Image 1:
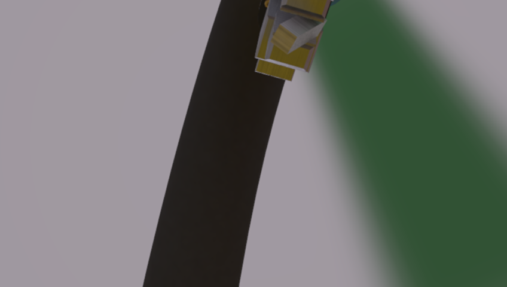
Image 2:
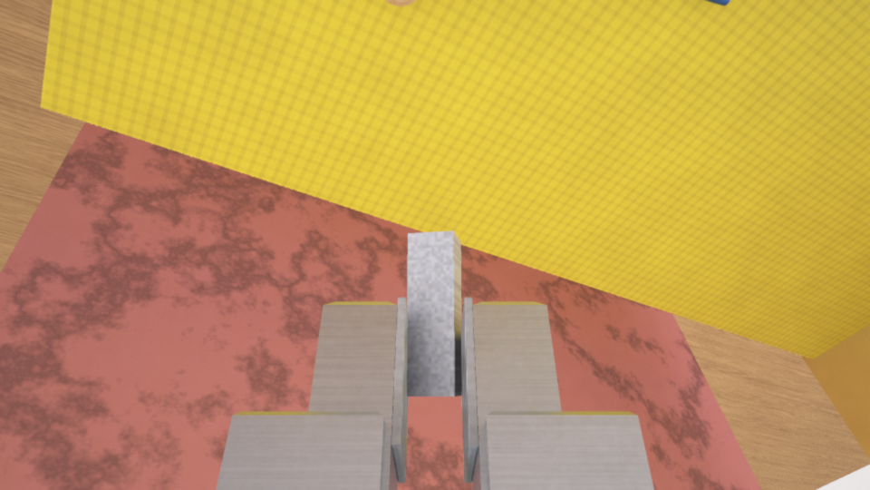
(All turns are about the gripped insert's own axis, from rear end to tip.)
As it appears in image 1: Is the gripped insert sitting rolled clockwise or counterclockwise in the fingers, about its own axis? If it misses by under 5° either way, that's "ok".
clockwise
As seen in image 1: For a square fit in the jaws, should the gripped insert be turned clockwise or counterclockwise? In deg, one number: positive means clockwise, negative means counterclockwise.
-11.5
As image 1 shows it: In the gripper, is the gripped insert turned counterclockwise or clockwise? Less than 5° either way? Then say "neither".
clockwise
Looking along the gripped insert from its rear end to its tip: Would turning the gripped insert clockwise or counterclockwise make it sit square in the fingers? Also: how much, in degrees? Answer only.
clockwise, 11.5°
